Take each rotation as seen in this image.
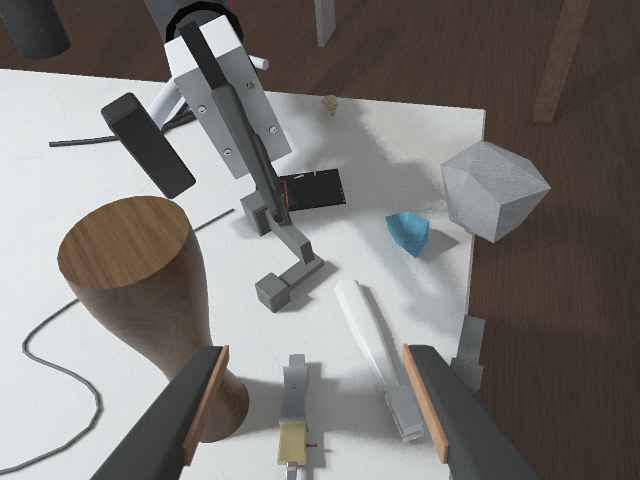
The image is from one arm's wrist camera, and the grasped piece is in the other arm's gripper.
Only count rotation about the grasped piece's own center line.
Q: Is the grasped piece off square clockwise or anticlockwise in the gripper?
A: Clockwise
